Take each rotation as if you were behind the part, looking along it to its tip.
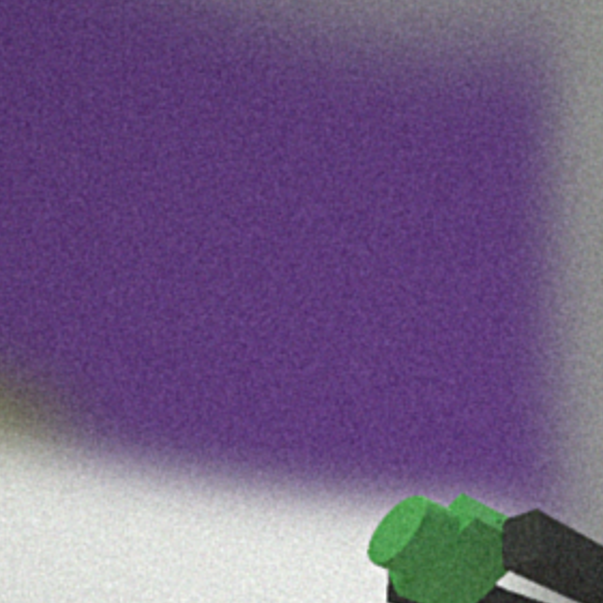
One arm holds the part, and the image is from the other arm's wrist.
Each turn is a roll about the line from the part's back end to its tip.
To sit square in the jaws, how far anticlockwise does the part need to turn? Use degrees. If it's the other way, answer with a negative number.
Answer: 29

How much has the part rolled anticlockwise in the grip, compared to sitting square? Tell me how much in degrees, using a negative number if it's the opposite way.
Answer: -29

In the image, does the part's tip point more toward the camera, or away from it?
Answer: toward
